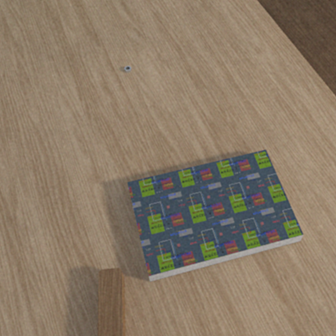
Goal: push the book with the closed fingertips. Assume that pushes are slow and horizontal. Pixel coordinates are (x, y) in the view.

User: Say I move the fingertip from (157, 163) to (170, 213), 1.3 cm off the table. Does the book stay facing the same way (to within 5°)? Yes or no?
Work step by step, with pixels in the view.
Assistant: In the view, it goes mostly down.
The center of mass is at (212, 211).
The push's line passes left of the center of mass.
Pushing down, left of the center of mass, turns it counterclockwise.
Answer: No
